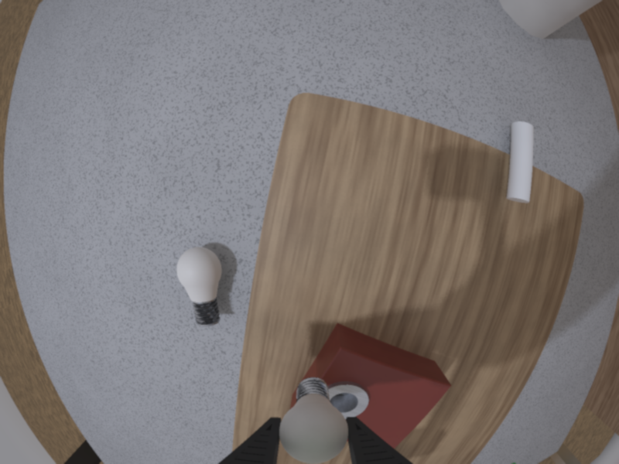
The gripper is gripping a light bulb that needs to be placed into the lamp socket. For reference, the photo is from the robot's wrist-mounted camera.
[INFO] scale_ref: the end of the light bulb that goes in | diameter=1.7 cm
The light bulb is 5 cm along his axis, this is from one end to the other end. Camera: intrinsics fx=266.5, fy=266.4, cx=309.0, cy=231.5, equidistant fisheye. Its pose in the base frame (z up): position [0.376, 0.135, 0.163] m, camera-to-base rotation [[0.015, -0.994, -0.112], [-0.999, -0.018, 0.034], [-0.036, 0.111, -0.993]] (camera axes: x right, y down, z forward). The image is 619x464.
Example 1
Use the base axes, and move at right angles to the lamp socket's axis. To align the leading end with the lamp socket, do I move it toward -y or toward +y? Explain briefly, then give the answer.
Move to the right ≈ 17.1 mm, along [0.08, -1.00, 0.00]
Move further from the camera ≈ 23.2 mm, along [-1.00, -0.08, 0.00]
y: 17.1 × -1.0 + 23.2 × -0.08 = -19.0 mm
So: -y
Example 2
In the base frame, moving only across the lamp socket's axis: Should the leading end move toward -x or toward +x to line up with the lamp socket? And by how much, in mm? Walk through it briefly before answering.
Move to the right ≈ 17.1 mm, along [0.08, -1.00, 0.00]
Move further from the camera ≈ 23.2 mm, along [-1.00, -0.08, 0.00]
x: 17.1 × 0.08 + 23.2 × -1.0 = -21.8 mm
So: 21.8 mm -x
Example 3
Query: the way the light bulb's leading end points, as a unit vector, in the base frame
[-0.11, 0.03, -0.99]
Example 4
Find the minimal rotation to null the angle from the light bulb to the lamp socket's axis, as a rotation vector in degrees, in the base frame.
[-2, -6, 0]
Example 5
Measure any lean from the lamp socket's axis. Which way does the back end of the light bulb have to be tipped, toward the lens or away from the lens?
Away from the lens
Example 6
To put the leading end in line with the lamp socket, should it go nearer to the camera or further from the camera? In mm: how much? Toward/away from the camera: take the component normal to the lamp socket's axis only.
23.2 mm further
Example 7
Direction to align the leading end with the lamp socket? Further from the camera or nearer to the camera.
Further
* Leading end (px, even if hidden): [312, 389]
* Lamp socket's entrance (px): [343, 403]
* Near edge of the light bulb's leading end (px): [311, 377]
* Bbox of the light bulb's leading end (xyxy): [298, 377, 327, 400]
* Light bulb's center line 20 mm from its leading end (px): [313, 411]
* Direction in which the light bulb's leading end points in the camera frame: [0.00, 0.00, 1.00]
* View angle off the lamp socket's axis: 44°
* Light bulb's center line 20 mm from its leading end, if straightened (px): [311, 414]
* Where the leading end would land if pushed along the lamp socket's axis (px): [313, 376]
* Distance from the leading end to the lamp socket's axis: 28.9 mm
